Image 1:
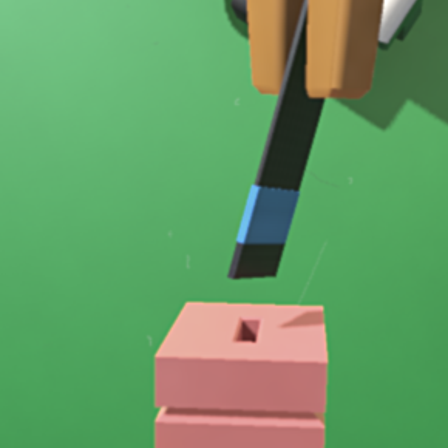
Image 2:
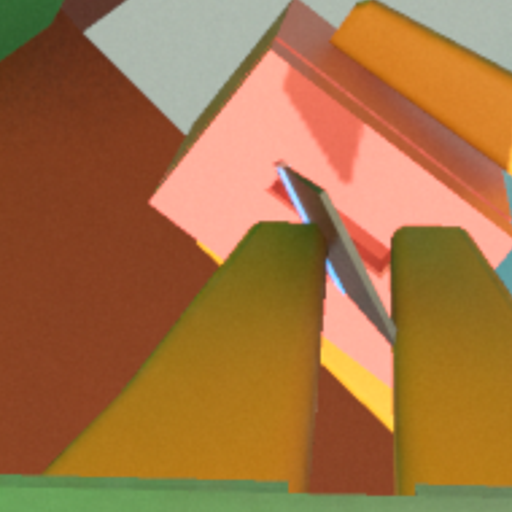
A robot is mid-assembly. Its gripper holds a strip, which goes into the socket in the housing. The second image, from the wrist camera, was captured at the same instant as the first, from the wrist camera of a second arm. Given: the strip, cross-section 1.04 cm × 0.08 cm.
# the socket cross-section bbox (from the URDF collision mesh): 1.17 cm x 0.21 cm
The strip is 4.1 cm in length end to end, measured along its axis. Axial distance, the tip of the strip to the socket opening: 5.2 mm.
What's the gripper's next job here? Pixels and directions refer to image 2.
Tilt the strip's back end 6° to the left and 13° further from the camera, pivoting on its tip. Roll it 25° anticlockwise, as seen from its back end. Move the strip 0.002 m to the right and 0.001 m further from the camera. Then slide it straight in.
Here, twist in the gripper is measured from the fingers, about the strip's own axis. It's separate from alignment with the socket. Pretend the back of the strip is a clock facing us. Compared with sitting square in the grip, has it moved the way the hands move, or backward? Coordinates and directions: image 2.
It has moved backward, 29°.
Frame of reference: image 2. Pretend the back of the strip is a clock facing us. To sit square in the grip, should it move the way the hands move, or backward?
It should move the way the hands move, 29°.
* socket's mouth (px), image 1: (248, 328)
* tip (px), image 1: (252, 277)
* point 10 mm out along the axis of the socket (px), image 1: (250, 236)
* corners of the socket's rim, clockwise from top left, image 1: (242, 317), (261, 317), (255, 342), (235, 341)
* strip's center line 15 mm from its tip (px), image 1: (290, 143)
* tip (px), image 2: (305, 219)
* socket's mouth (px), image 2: (332, 222)
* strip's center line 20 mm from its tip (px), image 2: (329, 241)
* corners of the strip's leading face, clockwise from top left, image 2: (272, 163), (280, 159), (339, 275), (330, 280)
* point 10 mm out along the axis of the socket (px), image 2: (326, 258)
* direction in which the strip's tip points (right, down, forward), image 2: [-0.14, 0.10, 0.99]
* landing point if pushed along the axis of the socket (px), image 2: (309, 201)
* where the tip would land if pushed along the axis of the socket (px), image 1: (251, 323)
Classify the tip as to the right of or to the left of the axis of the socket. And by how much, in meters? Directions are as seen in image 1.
0.000 m
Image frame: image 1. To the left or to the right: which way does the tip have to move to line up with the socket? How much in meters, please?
0.000 m
